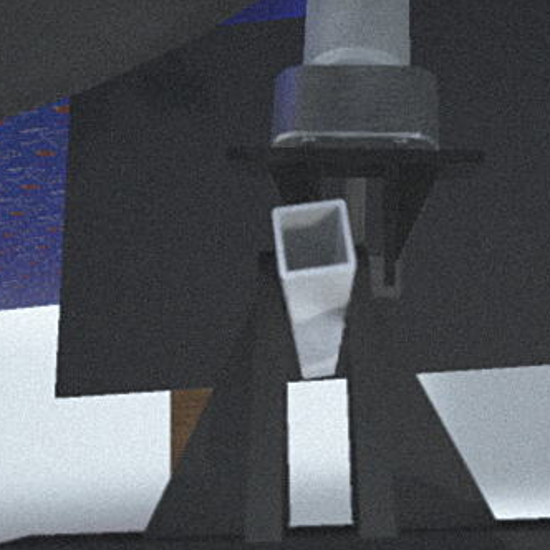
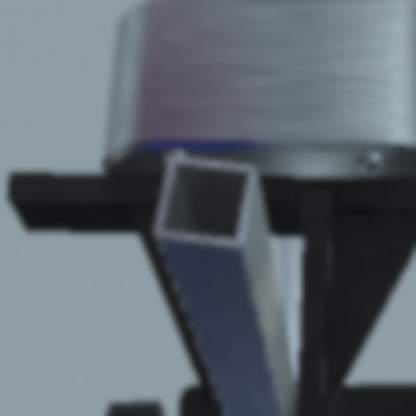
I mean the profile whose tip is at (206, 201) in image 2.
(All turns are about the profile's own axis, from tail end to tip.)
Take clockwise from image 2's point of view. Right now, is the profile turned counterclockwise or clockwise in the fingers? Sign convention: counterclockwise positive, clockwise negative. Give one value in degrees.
-7

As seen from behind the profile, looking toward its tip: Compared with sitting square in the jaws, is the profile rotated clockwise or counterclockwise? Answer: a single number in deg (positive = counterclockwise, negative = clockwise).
7

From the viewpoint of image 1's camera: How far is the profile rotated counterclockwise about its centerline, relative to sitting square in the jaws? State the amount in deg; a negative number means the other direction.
7

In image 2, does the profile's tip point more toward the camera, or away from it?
toward
